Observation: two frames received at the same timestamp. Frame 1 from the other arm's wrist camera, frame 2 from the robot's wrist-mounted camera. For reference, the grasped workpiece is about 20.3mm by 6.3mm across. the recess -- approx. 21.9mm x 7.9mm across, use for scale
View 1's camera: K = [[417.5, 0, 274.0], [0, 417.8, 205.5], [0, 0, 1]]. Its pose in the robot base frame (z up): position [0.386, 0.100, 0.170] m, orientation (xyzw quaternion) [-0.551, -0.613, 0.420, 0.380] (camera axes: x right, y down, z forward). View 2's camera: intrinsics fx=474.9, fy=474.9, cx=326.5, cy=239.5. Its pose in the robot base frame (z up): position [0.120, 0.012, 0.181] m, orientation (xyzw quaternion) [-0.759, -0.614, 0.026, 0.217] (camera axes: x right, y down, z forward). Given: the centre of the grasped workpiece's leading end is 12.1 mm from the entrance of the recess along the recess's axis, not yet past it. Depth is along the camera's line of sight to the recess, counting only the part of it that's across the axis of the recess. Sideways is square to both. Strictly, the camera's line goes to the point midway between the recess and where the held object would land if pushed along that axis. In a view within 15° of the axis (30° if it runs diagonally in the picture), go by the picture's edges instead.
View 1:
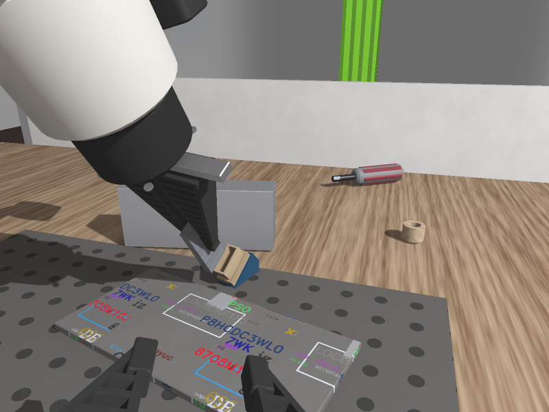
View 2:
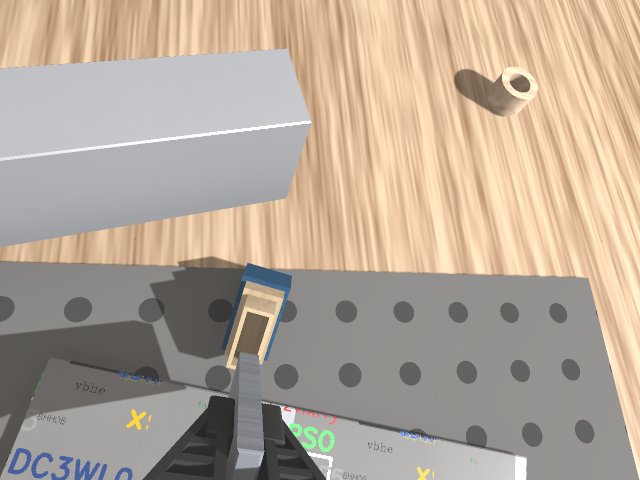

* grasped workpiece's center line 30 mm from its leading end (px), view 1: (201, 240)
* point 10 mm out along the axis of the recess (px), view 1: (220, 253)
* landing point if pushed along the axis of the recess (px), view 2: (246, 360)
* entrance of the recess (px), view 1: (226, 258)
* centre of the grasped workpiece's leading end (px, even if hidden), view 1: (215, 261)
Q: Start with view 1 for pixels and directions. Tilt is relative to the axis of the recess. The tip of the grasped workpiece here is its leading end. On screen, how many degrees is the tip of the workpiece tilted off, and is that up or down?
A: 9°, down
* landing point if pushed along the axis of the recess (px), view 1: (222, 267)
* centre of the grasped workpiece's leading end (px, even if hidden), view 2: (242, 380)
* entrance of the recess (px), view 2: (249, 341)
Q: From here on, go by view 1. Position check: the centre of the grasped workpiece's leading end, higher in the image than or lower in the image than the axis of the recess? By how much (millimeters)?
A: lower, 7 mm
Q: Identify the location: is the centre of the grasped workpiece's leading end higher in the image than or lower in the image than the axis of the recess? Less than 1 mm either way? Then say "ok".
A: lower
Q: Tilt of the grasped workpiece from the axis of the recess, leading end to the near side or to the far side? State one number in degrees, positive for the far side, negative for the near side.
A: 3
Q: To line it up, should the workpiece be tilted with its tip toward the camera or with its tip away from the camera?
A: Tilt it 3° with its tip toward the camera.
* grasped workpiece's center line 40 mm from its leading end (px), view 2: (240, 458)
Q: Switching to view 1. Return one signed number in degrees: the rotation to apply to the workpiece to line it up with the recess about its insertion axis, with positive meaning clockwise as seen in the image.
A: 2
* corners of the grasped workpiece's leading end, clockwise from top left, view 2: (241, 353), (256, 355), (242, 407), (228, 404)
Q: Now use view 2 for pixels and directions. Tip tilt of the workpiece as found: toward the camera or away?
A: As found, the tip is tilted 7° away from the camera.
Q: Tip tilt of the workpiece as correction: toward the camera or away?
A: As correction, the tip should be tilted 7° toward the camera.
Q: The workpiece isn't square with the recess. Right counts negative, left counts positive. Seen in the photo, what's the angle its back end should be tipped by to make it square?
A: 6°
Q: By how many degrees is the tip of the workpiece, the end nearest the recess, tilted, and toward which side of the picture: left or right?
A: 6° to the left
